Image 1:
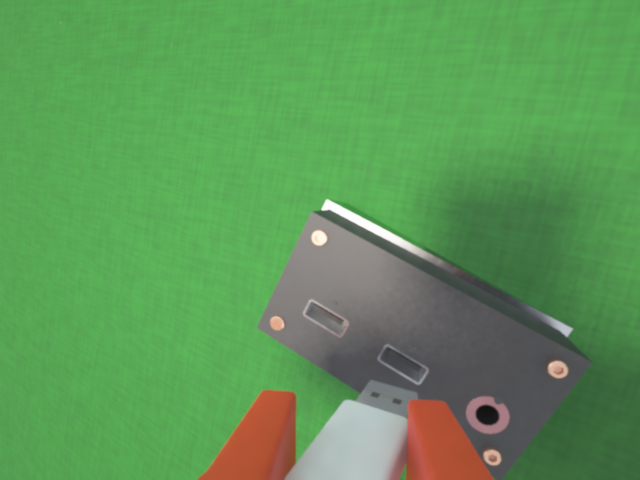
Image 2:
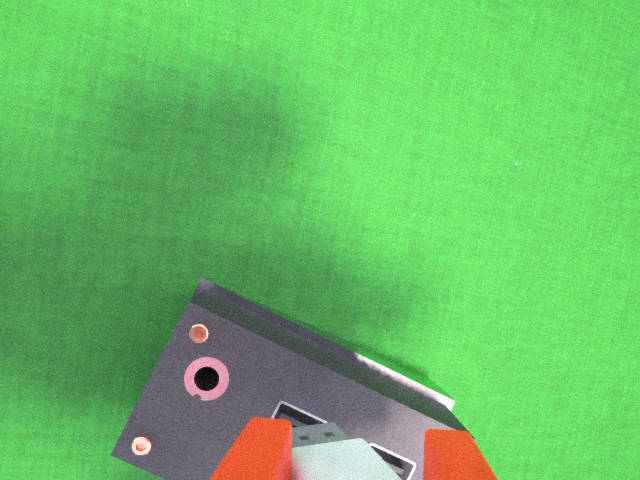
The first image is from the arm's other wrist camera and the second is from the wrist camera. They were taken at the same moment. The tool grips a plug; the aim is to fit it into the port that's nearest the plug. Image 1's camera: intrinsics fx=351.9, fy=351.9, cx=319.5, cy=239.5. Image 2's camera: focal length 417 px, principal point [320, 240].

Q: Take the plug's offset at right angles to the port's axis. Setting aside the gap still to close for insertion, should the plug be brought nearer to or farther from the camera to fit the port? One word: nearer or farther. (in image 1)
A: nearer

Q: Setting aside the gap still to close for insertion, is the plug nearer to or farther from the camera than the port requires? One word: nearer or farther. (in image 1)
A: farther

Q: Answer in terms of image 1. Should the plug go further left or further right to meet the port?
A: right

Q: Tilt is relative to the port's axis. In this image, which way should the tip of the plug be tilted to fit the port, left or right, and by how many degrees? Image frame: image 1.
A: Left, 13 degrees

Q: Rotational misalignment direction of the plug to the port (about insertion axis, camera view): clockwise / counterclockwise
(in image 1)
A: counterclockwise

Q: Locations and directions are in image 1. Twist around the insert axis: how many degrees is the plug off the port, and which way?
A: 26°, counterclockwise

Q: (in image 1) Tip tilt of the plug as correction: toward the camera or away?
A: As correction, the tip should be tilted 5° away from the camera.

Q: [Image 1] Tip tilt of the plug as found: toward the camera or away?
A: As found, the tip is tilted 5° toward the camera.

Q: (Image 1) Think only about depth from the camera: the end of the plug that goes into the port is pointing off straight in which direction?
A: Toward the camera
